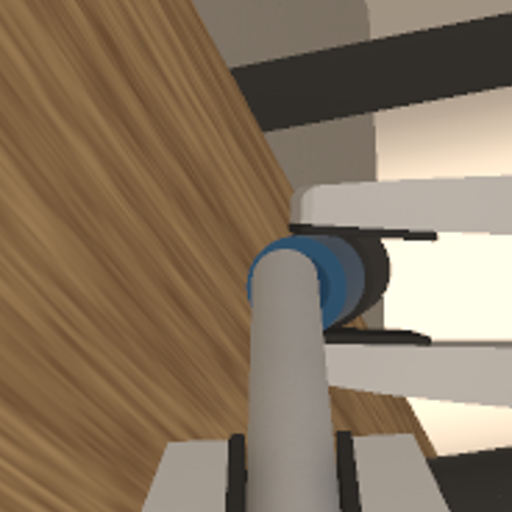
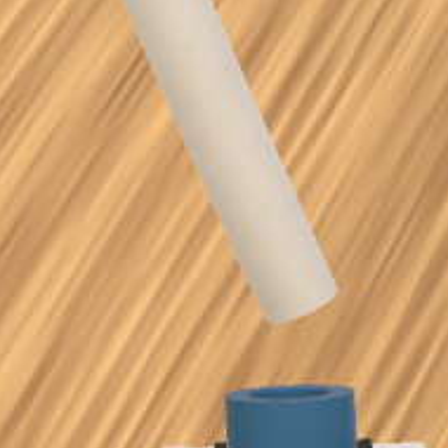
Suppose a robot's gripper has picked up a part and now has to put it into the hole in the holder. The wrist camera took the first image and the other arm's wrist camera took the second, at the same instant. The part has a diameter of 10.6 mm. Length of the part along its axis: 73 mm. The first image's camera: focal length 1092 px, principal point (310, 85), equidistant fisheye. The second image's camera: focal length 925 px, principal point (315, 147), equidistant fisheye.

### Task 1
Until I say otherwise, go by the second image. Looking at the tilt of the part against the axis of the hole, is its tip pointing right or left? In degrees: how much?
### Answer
21 degrees right

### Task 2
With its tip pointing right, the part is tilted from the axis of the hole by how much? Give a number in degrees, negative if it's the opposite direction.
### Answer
21

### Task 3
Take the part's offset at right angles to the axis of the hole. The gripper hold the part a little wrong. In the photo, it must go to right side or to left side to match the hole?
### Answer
Left side

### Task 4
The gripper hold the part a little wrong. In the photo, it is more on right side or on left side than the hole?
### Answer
Right side

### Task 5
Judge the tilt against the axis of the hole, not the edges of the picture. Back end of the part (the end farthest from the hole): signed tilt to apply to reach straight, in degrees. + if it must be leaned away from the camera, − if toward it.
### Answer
14°

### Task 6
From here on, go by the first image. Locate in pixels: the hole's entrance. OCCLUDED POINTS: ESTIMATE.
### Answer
(296, 287)

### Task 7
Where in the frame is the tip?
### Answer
(285, 279)

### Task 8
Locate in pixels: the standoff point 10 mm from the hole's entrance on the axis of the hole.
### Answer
(284, 291)

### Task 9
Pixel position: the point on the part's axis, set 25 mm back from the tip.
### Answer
(287, 355)

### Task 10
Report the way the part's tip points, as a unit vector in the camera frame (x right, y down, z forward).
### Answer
[-0.04, -0.27, 0.96]

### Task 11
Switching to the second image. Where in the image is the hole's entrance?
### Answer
(289, 392)

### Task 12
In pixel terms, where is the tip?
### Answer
(301, 304)

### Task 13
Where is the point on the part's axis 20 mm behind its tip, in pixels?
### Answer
(241, 170)

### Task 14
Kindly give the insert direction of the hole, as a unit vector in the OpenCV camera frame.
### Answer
[0.04, 0.99, -0.13]

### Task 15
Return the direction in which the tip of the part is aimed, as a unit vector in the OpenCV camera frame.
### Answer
[0.40, 0.91, 0.12]

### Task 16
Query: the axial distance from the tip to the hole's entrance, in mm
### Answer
12.0

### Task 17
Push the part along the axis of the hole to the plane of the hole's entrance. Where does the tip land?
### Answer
(305, 392)

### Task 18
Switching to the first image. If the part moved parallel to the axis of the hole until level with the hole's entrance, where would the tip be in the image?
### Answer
(299, 274)
